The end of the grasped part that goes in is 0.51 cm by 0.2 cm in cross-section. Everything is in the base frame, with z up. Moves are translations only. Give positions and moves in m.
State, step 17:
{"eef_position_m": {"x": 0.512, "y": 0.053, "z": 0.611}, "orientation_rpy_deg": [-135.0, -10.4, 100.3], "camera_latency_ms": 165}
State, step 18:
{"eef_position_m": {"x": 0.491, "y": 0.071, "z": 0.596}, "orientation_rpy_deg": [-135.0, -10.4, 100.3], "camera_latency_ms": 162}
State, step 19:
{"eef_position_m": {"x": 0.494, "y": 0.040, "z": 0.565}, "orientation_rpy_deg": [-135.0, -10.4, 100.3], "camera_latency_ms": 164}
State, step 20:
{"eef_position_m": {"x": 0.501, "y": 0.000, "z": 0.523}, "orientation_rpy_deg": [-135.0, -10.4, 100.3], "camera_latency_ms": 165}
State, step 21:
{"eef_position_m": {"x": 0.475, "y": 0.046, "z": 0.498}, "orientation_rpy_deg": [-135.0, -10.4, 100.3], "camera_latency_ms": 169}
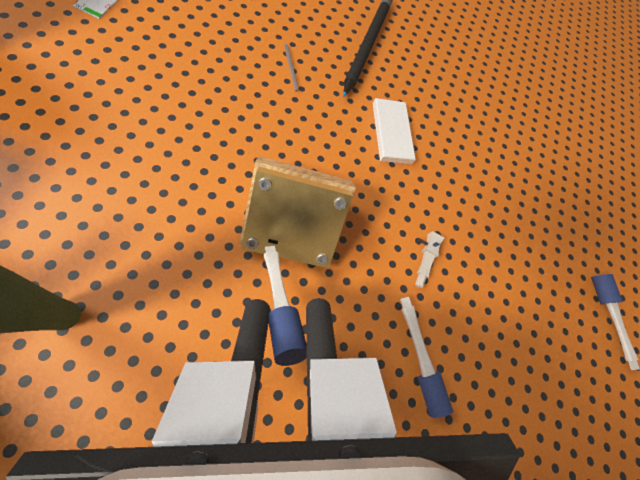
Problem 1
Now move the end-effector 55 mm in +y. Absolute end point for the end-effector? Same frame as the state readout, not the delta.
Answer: {"x": 0.475, "y": 0.101, "z": 0.498}
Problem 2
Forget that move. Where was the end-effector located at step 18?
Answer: {"x": 0.491, "y": 0.071, "z": 0.596}
